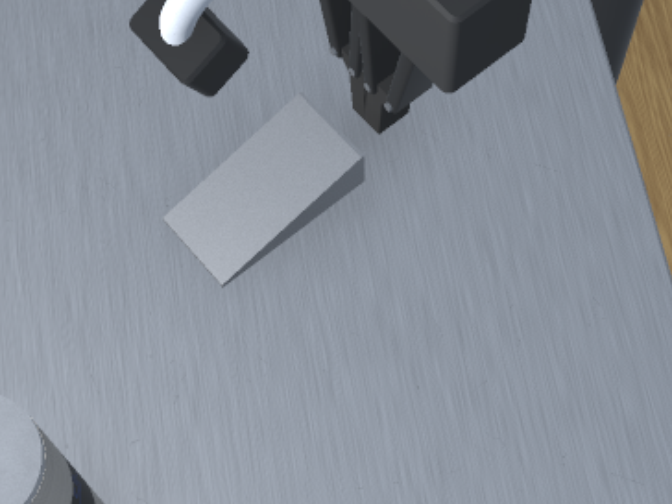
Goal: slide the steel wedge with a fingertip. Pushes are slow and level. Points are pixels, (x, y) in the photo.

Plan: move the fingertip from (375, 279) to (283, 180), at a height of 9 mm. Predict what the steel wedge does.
It slides along with almost no turn.
